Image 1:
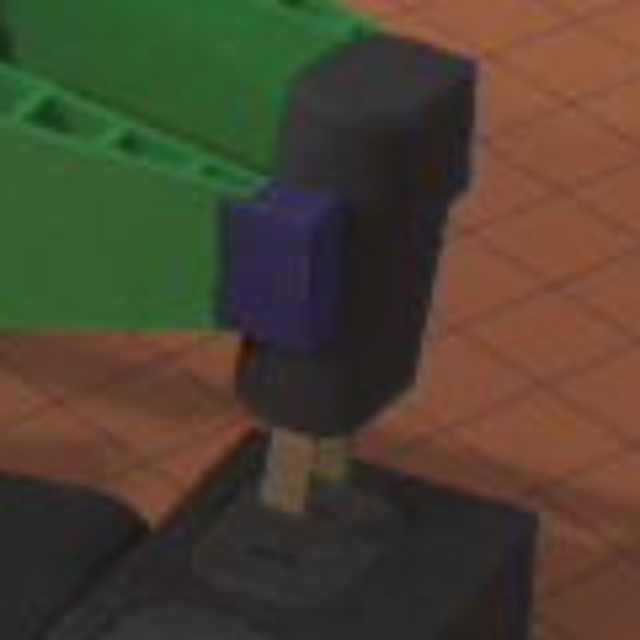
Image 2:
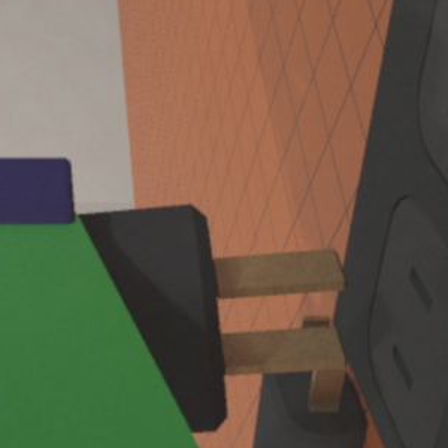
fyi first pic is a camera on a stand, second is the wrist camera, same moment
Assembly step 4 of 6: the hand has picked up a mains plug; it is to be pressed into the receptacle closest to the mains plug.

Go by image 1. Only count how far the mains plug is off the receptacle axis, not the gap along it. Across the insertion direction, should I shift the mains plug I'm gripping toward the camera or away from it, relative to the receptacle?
I should shift it away from the camera.

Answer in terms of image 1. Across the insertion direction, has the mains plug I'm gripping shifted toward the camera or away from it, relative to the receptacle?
It has shifted toward the camera.

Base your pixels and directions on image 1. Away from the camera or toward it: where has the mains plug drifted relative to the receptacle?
Toward it

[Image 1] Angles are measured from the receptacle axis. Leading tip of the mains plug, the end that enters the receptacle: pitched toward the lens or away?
Toward the lens

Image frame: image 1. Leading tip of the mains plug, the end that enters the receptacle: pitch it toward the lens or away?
Away

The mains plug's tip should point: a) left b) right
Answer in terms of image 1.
b

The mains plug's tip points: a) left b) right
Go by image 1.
a
